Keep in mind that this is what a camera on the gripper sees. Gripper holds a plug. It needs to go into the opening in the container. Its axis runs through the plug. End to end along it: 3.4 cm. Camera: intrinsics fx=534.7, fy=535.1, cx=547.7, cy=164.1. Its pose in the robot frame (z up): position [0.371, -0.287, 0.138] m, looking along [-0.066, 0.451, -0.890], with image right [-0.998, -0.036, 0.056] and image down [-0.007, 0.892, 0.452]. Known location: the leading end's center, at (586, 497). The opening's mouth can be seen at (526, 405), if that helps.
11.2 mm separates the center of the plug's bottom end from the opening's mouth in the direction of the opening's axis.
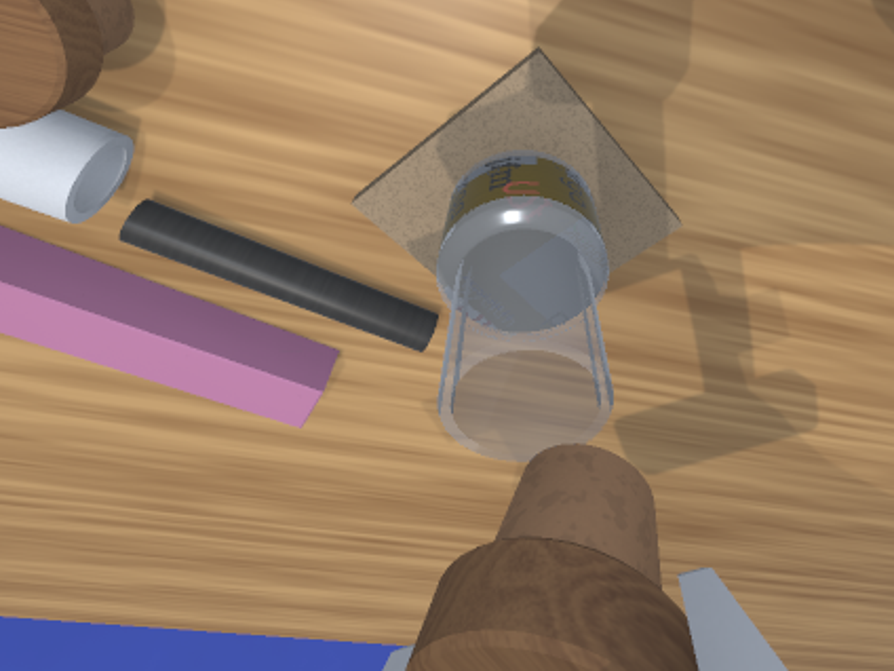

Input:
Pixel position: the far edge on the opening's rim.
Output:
(531, 453)
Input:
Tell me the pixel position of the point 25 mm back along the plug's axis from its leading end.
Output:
(559, 666)
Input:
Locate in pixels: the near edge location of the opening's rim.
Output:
(520, 350)
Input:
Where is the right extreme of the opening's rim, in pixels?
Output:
(600, 398)
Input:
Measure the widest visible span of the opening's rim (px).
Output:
150 px
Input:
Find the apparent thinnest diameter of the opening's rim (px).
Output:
103 px
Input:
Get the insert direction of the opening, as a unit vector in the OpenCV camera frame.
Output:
[-0.06, -0.45, 0.89]
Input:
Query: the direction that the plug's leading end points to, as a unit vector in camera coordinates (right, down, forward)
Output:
[0.21, -0.31, 0.93]
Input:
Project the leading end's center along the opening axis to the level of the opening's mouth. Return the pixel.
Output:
(579, 439)
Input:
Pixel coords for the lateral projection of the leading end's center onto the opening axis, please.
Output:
(527, 462)
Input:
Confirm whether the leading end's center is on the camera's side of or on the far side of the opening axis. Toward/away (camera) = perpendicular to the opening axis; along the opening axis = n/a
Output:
far side
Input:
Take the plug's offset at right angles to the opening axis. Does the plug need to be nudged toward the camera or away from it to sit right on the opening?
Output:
Toward it
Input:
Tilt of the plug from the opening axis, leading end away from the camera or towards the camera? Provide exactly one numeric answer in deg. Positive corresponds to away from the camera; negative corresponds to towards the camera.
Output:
9
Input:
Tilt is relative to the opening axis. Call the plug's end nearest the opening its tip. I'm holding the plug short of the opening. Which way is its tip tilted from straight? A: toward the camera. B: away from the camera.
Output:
B
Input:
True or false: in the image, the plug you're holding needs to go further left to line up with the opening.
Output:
True
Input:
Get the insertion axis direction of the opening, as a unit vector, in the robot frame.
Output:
[0.00, 0.00, -1.00]
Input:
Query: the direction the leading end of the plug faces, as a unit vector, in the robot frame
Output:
[-0.27, 0.13, -0.95]
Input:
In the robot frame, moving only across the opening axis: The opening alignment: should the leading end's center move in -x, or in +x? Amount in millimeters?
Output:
+x, 10.4 mm
